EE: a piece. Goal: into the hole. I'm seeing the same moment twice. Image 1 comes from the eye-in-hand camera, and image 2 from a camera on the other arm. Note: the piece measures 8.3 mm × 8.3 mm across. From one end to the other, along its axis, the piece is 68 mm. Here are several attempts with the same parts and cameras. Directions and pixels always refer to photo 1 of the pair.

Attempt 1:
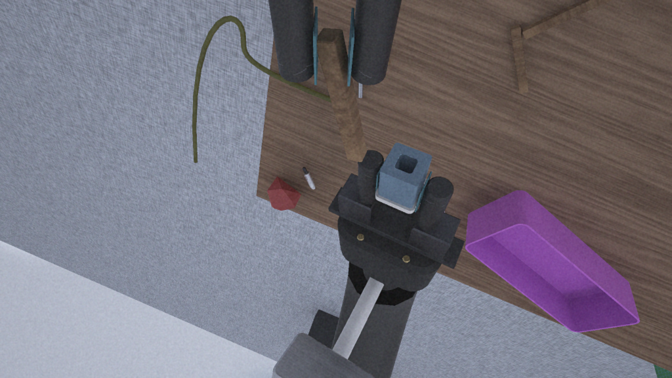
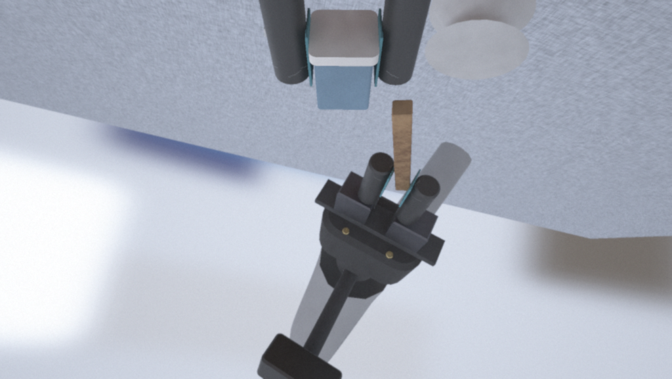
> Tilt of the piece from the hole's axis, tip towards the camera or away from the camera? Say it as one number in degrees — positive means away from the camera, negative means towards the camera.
-3.3
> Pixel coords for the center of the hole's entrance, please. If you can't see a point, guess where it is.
(406, 163)
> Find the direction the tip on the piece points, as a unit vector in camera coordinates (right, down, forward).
[0.20, 0.55, 0.81]

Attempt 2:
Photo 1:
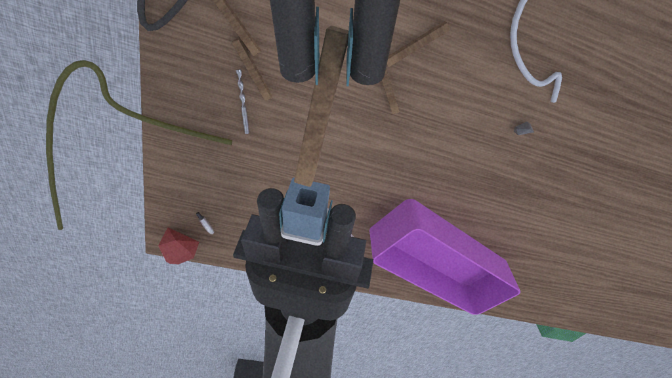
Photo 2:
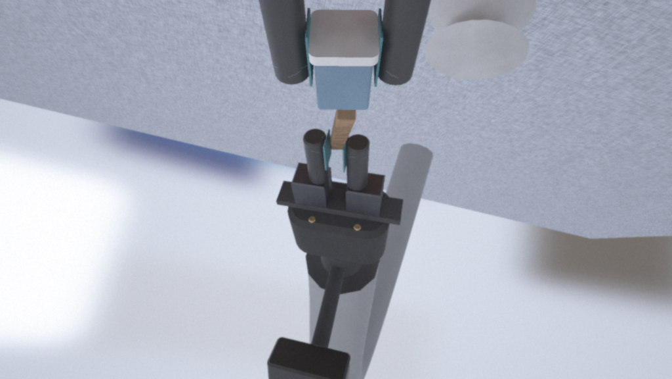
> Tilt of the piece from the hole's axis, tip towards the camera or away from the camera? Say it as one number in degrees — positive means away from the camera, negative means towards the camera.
-20.7
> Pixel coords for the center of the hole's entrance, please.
(306, 197)
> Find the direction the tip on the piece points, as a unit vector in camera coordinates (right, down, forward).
[-0.24, 0.80, 0.55]
